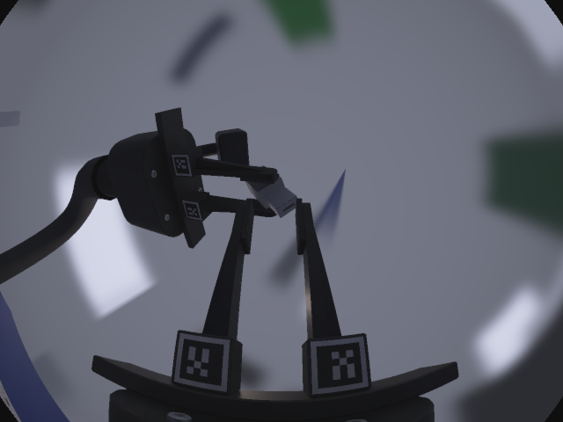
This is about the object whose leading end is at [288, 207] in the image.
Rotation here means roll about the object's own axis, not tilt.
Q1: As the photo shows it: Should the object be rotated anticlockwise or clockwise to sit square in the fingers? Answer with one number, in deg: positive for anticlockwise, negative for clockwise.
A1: -20
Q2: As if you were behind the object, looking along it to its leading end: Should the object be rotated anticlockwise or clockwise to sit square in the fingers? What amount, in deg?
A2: 20 deg anticlockwise
